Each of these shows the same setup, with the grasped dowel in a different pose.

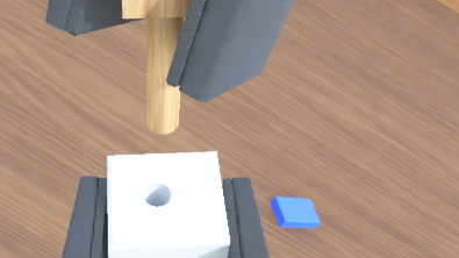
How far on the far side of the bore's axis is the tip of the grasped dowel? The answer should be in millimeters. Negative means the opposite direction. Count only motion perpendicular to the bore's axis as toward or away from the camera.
-4.3

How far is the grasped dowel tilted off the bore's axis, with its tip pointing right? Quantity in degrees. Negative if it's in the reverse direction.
-0.3

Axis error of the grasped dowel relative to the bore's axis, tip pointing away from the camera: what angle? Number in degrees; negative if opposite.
0.2

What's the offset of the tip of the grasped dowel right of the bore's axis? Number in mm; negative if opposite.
0.8
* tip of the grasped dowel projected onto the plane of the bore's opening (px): (160, 210)
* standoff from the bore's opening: 28.1 mm

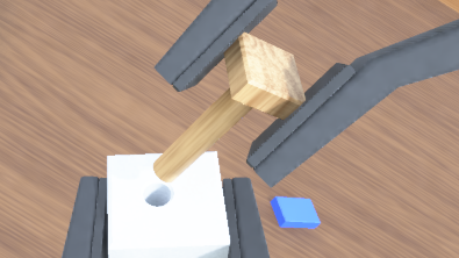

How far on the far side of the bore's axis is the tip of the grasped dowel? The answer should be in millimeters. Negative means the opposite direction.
0.3

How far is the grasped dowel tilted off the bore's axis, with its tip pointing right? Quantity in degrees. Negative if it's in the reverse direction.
-31.9

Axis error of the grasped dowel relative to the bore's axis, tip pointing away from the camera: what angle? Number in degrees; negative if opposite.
-2.1

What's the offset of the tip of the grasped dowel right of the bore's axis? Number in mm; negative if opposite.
1.4
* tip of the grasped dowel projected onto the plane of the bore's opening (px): (163, 192)
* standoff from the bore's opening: 7.4 mm

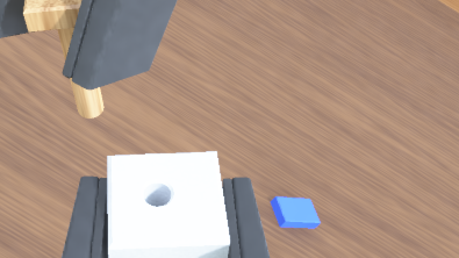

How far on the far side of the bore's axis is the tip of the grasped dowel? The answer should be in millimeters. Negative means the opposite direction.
15.2

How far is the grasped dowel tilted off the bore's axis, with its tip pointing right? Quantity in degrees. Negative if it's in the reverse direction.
4.9

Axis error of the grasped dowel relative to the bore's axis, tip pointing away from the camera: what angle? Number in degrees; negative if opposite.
1.8

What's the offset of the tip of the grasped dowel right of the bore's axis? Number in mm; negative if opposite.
-13.4
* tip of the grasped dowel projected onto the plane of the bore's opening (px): (93, 139)
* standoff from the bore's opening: 10.7 mm
